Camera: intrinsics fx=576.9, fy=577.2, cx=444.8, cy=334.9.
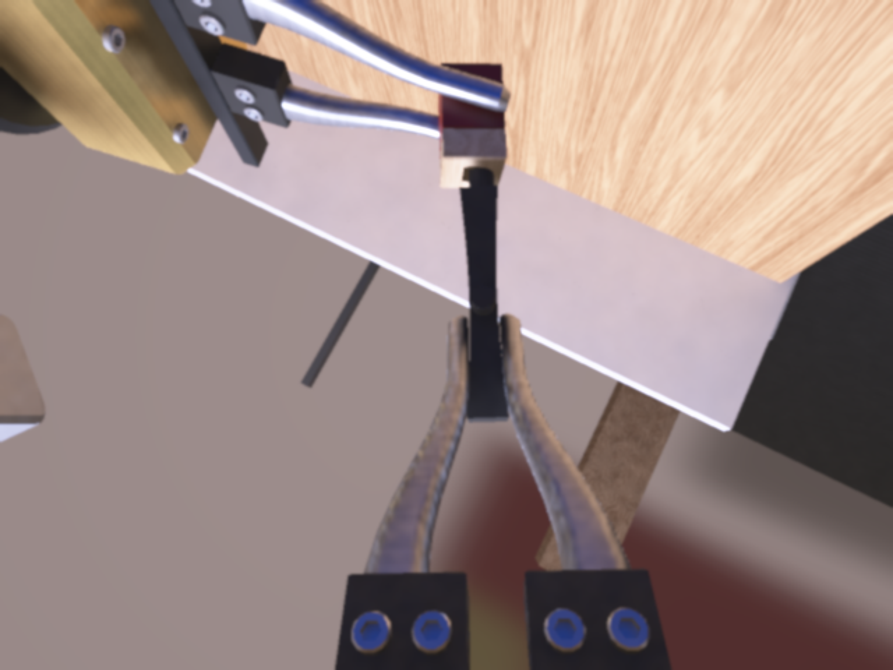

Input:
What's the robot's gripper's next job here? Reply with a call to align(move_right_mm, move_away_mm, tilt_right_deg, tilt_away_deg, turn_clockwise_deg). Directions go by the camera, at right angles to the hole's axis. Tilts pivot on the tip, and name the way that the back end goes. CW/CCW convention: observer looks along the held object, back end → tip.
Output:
align(-1.3, -0.1, 0, 0, 7)
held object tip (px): [478, 174]
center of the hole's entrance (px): [472, 174]
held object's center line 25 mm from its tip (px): [482, 279]
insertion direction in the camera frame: [-0.03, -0.98, 0.21]
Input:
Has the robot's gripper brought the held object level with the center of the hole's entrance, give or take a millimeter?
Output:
yes
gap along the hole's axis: 0.2 mm
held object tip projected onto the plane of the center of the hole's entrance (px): [478, 174]
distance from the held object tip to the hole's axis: 1.4 mm
